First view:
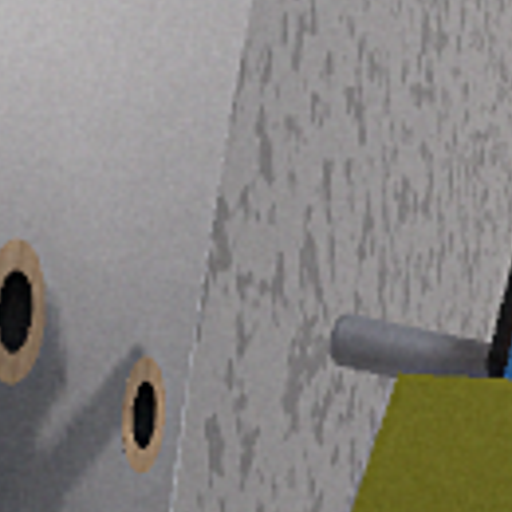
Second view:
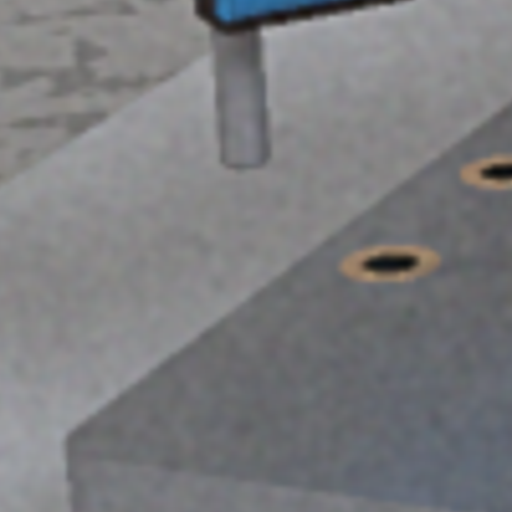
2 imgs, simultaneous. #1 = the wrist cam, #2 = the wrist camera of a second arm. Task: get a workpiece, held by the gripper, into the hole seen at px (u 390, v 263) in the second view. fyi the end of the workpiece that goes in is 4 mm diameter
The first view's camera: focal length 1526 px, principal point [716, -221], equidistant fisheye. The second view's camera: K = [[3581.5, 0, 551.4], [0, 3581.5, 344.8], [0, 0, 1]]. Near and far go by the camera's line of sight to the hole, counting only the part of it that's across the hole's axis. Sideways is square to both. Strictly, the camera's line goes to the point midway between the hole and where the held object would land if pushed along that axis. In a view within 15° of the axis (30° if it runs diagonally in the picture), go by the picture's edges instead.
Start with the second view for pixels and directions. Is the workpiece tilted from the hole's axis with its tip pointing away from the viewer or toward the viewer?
Toward
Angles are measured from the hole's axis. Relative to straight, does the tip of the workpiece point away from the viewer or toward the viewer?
toward
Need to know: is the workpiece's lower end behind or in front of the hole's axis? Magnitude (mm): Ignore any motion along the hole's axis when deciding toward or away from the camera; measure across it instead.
4.2 mm in front
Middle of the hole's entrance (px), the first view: [144, 414]
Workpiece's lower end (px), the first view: [334, 337]
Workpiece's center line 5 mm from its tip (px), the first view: [401, 352]
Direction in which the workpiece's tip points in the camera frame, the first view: [-0.99, -0.16, 0.04]
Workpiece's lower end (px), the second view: [246, 166]
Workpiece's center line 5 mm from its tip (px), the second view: [241, 104]
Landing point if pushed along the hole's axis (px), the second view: [257, 293]
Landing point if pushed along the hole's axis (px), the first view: [195, 325]
